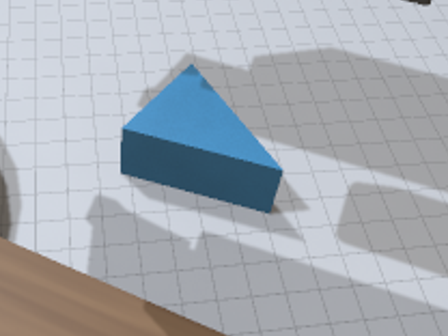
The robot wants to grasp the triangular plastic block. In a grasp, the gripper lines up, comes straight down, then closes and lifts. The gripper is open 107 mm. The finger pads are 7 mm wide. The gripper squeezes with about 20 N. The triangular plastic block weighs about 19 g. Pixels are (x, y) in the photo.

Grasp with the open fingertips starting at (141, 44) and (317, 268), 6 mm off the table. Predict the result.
It's held firmly, and lifts cleanly.
